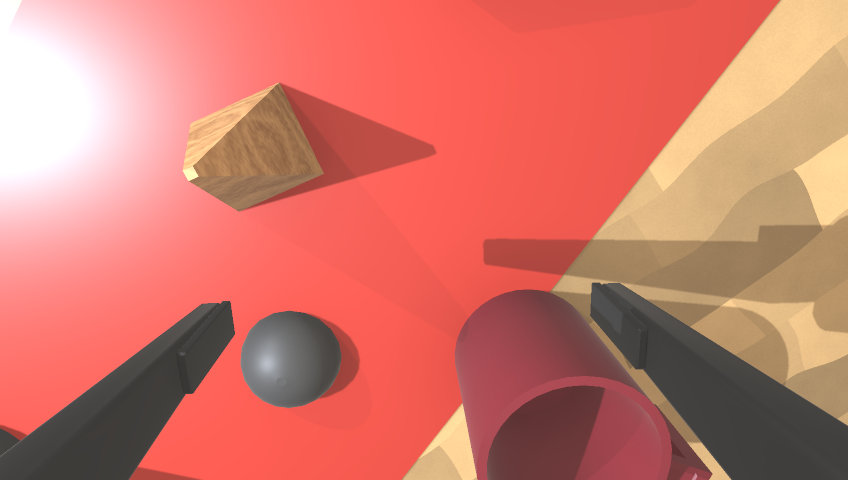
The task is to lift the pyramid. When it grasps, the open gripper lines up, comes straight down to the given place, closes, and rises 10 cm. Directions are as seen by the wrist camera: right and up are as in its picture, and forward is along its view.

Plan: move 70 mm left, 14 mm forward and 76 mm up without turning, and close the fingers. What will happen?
The fingers miss it, and close on air.

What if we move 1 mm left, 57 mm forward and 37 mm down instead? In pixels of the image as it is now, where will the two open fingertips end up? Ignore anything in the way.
(281, 390) and (542, 376)

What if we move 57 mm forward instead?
(285, 296) and (545, 283)
